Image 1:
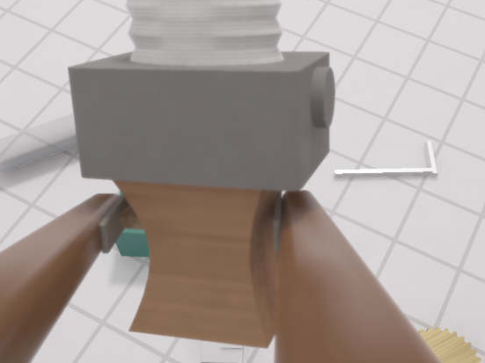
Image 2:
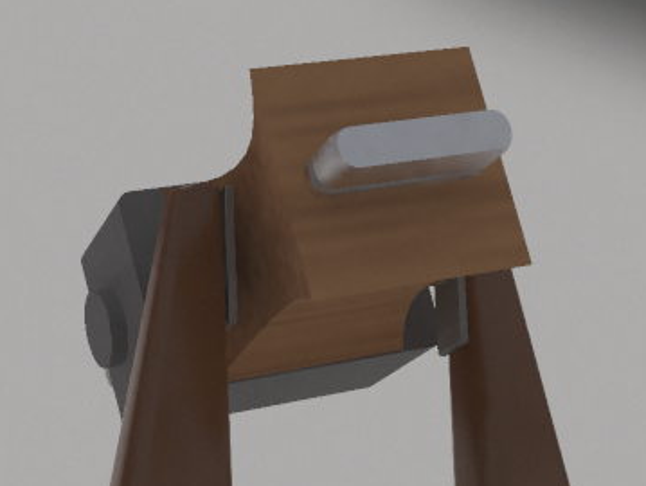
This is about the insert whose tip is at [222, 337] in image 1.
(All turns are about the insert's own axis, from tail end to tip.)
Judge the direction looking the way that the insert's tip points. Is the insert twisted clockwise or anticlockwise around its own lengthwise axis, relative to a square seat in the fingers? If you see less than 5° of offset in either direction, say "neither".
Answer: Clockwise

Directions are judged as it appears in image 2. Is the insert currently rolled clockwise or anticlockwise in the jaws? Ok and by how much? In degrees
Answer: 14.1° anticlockwise

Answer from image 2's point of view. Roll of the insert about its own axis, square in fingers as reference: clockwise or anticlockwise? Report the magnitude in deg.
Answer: 14.1° anticlockwise

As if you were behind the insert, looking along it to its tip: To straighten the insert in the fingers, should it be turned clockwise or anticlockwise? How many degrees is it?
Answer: 14.1° anticlockwise

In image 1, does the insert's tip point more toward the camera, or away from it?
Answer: Away
